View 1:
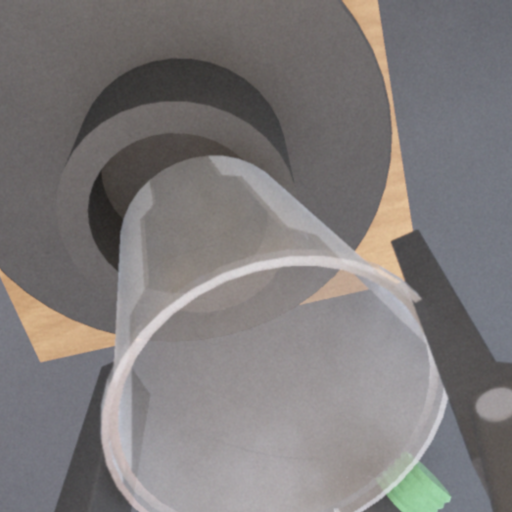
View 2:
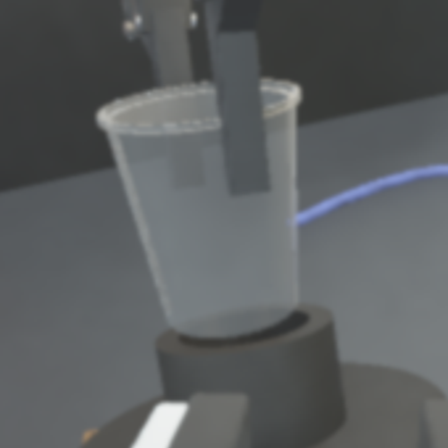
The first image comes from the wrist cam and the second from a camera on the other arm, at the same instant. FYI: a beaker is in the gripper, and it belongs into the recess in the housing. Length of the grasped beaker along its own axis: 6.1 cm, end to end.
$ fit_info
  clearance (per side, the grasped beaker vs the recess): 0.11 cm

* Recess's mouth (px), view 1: [178, 217]
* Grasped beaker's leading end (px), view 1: [208, 238]
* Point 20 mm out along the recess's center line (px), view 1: [174, 262]
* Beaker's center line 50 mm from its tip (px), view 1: [264, 372]
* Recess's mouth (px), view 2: [244, 326]
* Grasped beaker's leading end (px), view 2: [233, 307]
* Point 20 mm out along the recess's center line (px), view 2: [234, 262]
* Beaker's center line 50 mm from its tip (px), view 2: [206, 141]
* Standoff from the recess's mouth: 8 mm
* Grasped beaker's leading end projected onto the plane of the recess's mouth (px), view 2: [237, 333]
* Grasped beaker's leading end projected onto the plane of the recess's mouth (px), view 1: [208, 222]

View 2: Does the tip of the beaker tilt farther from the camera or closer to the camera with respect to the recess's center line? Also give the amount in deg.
Farther, 11 deg

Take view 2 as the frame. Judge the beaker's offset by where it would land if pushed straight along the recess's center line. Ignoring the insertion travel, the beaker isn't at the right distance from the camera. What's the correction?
Move it farther from the camera.

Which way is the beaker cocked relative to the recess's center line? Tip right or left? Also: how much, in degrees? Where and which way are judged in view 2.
0 deg
